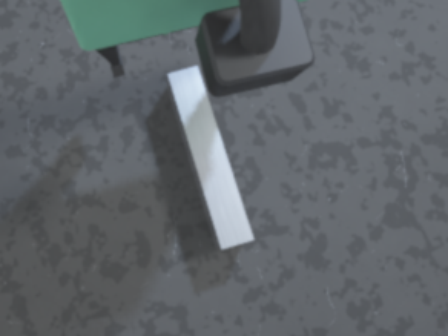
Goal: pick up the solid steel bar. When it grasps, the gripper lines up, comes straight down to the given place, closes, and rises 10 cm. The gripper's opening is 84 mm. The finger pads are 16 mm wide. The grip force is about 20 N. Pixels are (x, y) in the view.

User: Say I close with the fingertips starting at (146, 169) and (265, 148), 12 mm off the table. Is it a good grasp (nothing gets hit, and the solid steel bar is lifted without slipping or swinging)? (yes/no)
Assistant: yes
